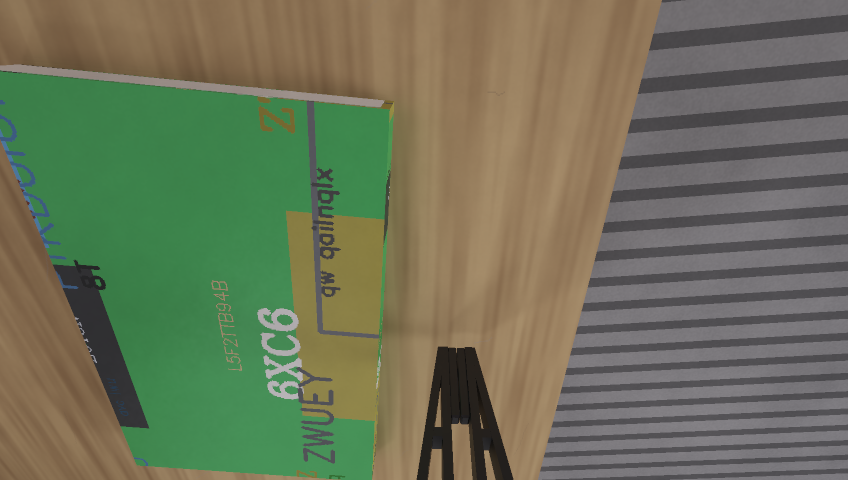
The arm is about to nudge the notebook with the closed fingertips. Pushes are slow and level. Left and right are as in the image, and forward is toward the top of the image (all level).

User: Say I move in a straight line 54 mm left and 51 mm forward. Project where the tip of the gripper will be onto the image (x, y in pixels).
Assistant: (252, 197)

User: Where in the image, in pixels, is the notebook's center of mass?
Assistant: (238, 322)

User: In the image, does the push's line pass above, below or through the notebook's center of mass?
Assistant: Above it

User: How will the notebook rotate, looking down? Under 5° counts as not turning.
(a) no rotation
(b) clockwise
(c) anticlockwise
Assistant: c

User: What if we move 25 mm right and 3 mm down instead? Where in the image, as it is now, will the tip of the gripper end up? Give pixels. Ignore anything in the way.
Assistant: (534, 344)

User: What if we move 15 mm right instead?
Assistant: (503, 351)

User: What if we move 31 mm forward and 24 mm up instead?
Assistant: (467, 322)
